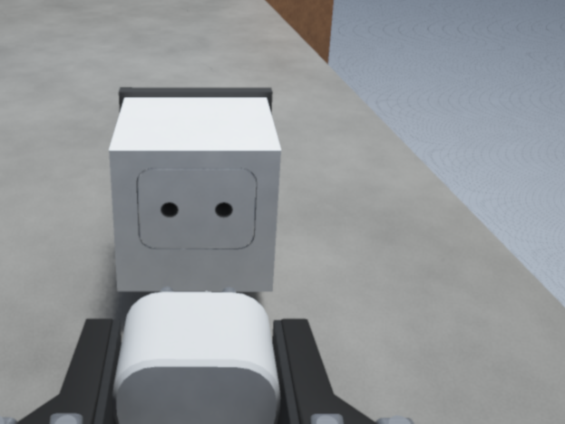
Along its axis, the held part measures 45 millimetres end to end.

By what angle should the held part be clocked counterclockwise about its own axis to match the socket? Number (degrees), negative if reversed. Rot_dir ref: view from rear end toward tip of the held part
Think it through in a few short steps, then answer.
Across its tip, its midline runs from x=160, y=291 to x=235, y=291
Matched to the socket, that would run from x=160, y=291 to x=235, y=291
So it's rolled about 0°
So: 0

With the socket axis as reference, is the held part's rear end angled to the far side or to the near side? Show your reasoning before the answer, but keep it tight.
If it were straight, the held part would be seen about 40° from end-on
It's seen about 36° from end-on
Its rear end leans 40 - 36 = 4° to the near side, so its tip points to the far side
So: Near side

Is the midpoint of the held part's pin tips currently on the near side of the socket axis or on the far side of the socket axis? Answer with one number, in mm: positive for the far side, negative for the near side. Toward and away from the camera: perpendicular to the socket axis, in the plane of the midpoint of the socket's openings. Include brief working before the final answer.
Tip at x=197, y=291, socket at x=196, y=209
Gap along the axis ≈ 31.2 mm
Pushed straight in, it lands at x=197, y=232
Its miss has a component of 22.5 px to the far side
Scale that way ≈ 2.41 px/mm
Offset = 22.5 / 2.41 = 9.3 mm
So: 9.3
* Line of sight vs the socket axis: 33°
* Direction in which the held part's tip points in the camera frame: [0.01, -0.30, 0.95]
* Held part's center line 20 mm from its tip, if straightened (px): x=197, y=340
